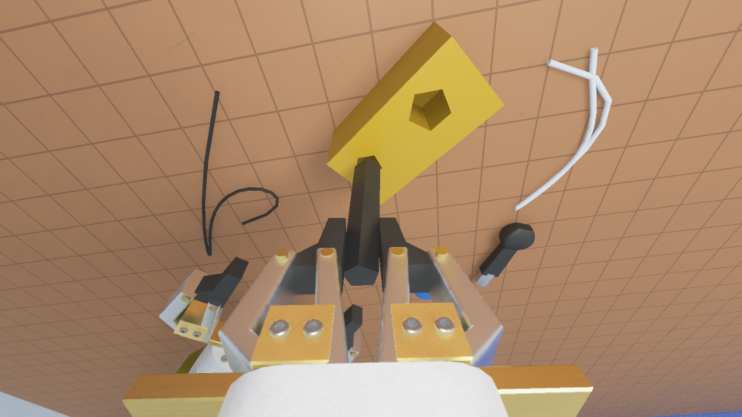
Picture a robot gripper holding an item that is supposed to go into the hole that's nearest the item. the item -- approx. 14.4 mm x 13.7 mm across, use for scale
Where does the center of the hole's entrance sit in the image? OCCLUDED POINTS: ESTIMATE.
(368, 166)
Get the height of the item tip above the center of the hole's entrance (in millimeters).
2.1
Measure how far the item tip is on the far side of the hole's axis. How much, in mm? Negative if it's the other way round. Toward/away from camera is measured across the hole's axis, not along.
0.3
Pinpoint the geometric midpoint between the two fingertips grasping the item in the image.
(362, 230)
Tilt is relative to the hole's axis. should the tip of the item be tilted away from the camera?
yes
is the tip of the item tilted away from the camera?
no
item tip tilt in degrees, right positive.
2.6
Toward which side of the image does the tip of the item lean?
Right
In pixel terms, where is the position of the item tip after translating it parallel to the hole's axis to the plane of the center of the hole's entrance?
(367, 167)
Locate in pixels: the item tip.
(367, 169)
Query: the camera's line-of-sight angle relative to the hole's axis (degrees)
32.0
